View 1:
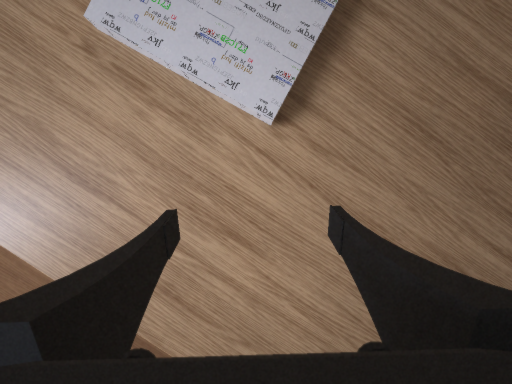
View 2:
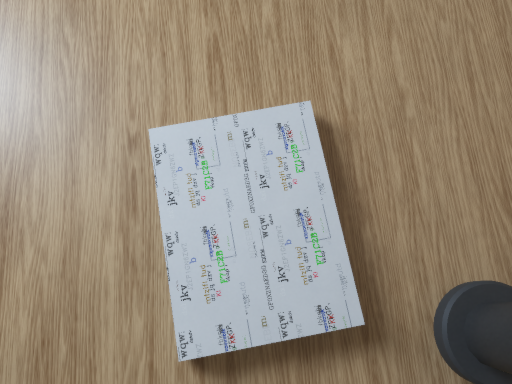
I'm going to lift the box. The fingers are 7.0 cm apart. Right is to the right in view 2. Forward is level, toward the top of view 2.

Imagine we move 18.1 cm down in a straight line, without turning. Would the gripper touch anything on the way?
Yes.
